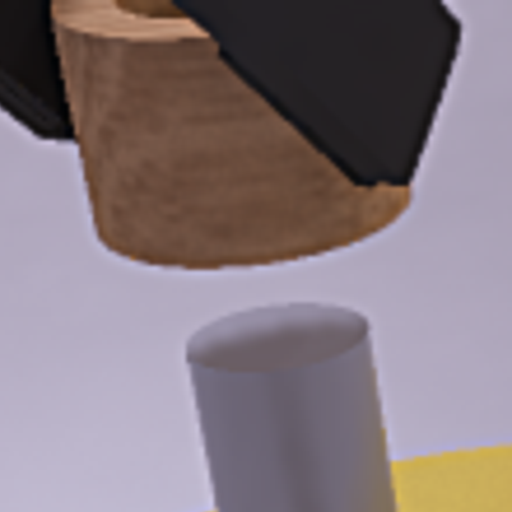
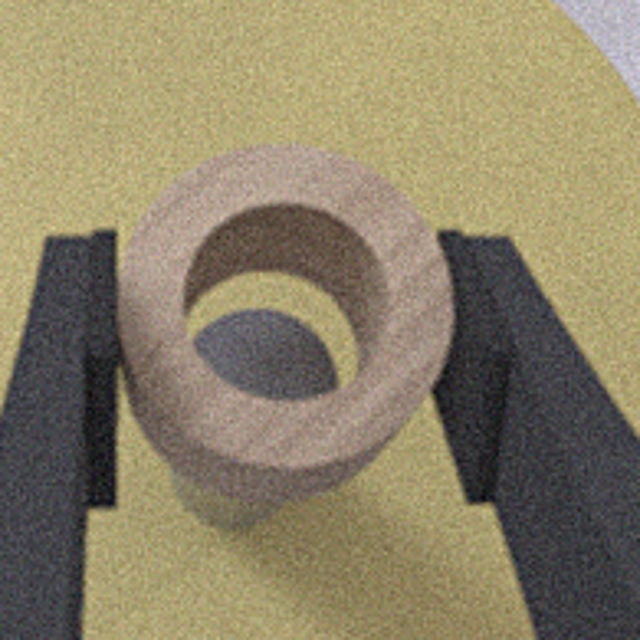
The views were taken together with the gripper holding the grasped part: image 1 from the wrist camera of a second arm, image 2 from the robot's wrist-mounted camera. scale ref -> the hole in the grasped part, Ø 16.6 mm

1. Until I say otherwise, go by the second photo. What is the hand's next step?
It's lined up and straight, so push it straight on.
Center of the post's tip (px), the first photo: [277, 336]
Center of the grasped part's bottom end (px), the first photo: [255, 213]
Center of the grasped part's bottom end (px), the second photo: [267, 358]
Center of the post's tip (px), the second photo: [258, 385]
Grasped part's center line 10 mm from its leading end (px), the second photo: [277, 329]
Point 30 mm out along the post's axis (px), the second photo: [286, 298]
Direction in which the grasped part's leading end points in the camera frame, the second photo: [-0.06, 0.29, 0.95]
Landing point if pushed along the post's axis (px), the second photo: [258, 386]
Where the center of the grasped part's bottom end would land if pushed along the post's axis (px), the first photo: [277, 337]
